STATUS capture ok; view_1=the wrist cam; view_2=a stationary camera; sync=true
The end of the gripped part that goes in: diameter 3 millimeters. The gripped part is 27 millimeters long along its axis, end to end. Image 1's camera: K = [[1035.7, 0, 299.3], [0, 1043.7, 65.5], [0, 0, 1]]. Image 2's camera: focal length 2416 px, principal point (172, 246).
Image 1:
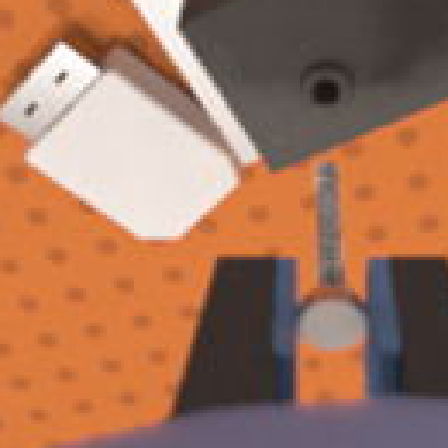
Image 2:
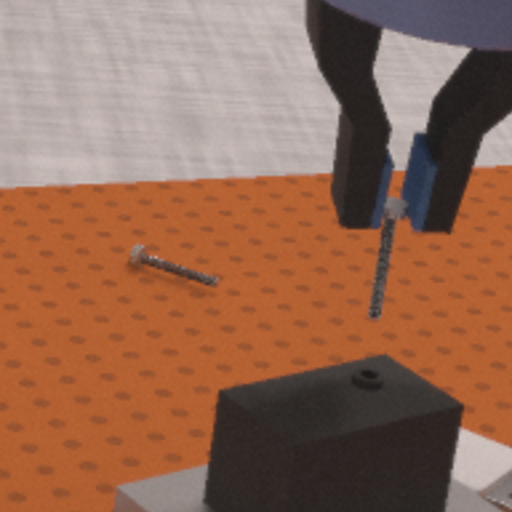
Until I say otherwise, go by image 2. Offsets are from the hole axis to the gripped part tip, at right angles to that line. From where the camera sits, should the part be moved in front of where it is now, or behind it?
in front
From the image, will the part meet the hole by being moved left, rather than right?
No
